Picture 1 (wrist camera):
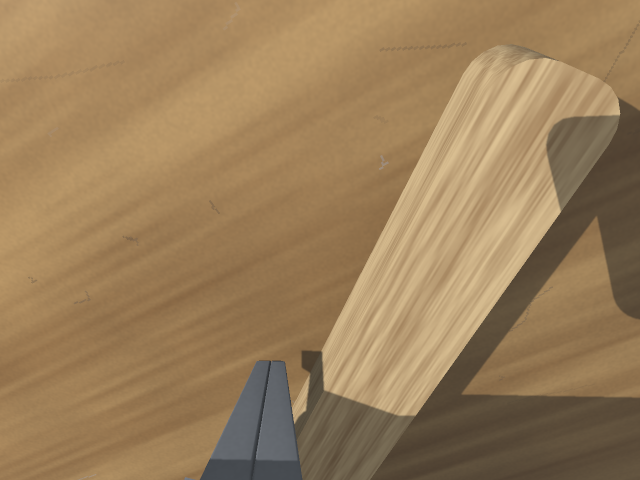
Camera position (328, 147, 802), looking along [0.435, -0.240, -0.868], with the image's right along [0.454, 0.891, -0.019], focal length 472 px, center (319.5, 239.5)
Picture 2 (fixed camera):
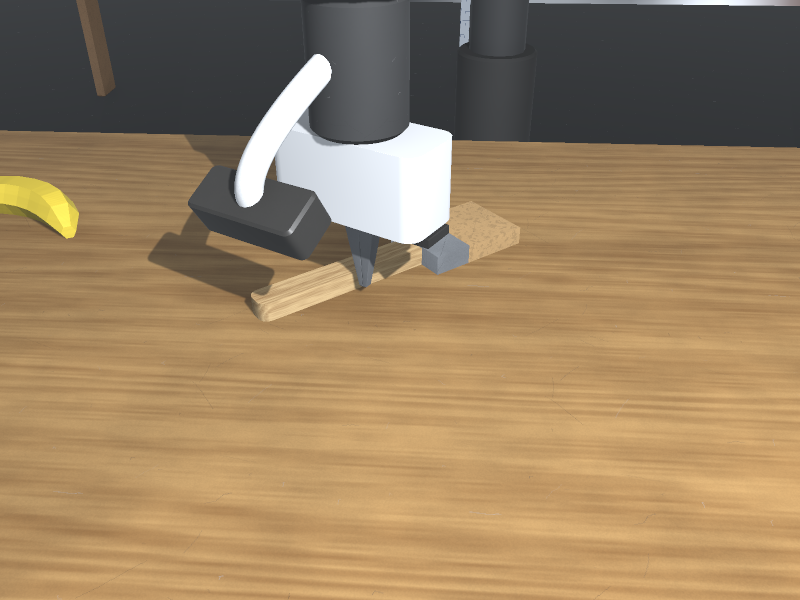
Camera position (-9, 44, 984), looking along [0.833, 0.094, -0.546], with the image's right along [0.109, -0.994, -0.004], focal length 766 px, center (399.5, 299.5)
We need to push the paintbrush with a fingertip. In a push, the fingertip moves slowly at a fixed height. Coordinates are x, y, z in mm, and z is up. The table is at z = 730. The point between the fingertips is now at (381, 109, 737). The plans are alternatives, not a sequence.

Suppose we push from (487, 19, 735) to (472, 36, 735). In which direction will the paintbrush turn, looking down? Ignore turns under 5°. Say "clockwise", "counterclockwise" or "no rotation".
no rotation

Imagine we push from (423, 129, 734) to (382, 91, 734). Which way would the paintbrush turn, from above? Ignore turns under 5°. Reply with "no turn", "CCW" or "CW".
CCW

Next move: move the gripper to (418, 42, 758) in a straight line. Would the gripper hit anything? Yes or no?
No
